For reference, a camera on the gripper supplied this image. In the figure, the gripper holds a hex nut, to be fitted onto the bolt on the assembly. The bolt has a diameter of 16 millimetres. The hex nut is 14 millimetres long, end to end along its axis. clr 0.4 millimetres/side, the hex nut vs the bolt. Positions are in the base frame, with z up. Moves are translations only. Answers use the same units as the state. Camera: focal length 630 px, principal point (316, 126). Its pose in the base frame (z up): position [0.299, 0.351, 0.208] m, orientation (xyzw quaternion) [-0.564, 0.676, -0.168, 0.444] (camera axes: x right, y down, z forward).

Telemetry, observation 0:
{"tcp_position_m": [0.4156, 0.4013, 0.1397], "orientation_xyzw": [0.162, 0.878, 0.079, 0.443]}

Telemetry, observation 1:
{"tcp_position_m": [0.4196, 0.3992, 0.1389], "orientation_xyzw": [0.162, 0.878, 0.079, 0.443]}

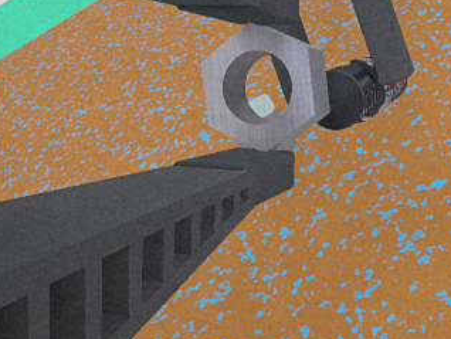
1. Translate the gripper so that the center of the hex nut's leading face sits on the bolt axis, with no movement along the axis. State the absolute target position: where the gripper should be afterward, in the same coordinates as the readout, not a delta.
[0.4155, 0.3884, 0.1323]
